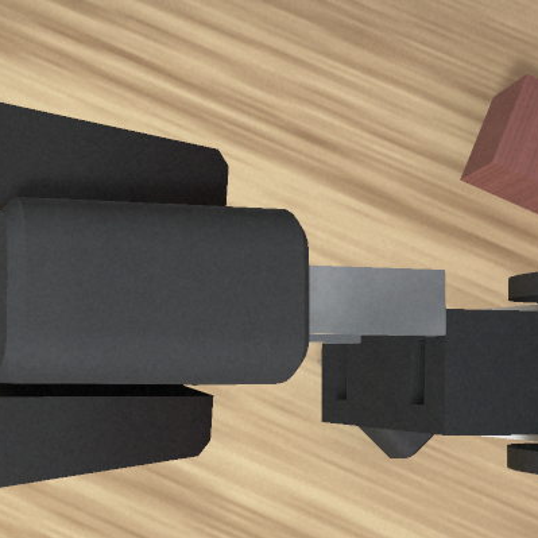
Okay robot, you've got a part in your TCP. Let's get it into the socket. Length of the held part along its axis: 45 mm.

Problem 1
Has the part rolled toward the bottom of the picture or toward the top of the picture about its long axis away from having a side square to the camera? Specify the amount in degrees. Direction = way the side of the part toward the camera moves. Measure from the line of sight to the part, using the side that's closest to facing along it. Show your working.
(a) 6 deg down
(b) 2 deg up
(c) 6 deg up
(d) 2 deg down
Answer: Across its leading end, its midline runs from (397, 279) to (398, 339)
Square to the camera, that would run from (400, 279) to (396, 339)
So it's rolled about 6° toward the top of the picture
Answer: c
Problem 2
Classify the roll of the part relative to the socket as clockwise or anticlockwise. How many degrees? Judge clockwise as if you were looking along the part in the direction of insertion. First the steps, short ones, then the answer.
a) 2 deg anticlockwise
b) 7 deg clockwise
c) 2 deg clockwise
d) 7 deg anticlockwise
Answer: Across its leading end, its midline runs from (397, 279) to (398, 339)
Matched to the socket, that would run from (398, 279) to (397, 339)
So it's rolled about 2° anticlockwise
Answer: a
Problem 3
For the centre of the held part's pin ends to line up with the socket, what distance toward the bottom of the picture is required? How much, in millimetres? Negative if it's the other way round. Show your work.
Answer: Leading end at (398, 309), socket at (376, 371)
Gap along the axis ≈ 1.4 mm
Pushed straight in, it lands at (410, 309)
Its miss has a component of 62.0 px toward the top of the picture
Scale that way ≈ 9.32 px/mm
Offset = 62.0 / 9.32 = 6.7 mm
Answer: 6.7
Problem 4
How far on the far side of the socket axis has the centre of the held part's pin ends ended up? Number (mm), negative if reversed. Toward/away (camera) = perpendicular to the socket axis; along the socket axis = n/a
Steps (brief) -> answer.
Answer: Leading end at (398, 309), socket at (376, 371)
Gap along the axis ≈ 1.4 mm
Pushed straight in, it lands at (410, 309)
Its miss has a component of 31.0 px nearer to the camera
Scale that way ≈ 6.31 px/mm
Offset = 31.0 / 6.31 = 4.9 mm
Answer: -4.9
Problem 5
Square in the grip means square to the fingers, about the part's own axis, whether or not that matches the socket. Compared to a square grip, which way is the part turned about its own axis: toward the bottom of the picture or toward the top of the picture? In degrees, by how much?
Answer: 9 deg up
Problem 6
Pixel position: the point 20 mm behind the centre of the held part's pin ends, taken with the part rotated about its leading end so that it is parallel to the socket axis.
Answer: (219, 305)
